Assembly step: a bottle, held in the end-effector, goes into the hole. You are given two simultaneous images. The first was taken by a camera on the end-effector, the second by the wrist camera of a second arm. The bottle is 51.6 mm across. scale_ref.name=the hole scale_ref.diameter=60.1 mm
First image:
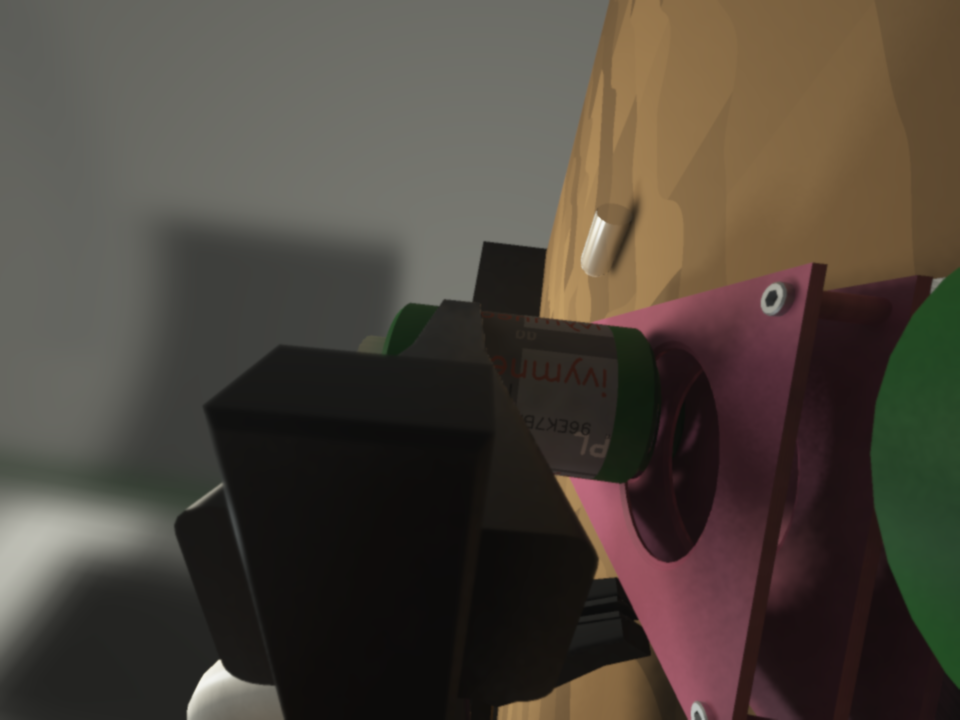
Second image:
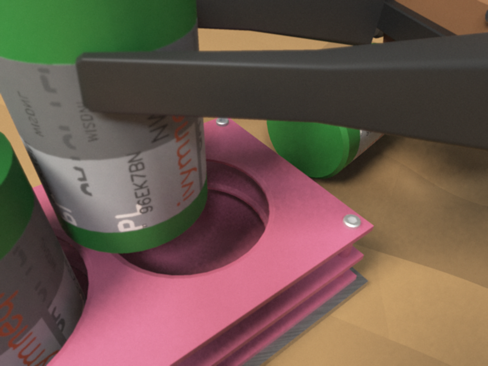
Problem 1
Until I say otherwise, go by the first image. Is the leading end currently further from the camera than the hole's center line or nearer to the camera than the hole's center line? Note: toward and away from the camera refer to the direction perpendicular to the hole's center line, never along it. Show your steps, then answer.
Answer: The first image: leading end at [627, 404], hole at [655, 448]
The second image: leading end at [136, 198], hole at [188, 205]
Let g be the gap along the axis, d the offset away from the first image's camera, and s the offset downward in the first image
s ≈ -12.2 mm
In the first image it looks 9.2 mm out along the axis: 0.92 g + 0.39 d + 0.02 s = 9.2
In the second image it looks -18.3 mm across the axis (right is positive): -0.83 d + 0.56 s = -18.3
Solving: g = 4.4 mm, d = 13.8 mm
Answer: further
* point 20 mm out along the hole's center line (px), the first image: [587, 437]
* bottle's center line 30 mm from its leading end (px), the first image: [538, 393]
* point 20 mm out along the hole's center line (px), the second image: [183, 162]
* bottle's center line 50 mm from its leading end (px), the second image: [104, 67]
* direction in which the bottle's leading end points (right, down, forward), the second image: [-0.02, 0.74, 0.67]
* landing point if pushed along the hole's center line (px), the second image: [138, 207]
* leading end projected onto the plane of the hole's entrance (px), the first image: [641, 406]
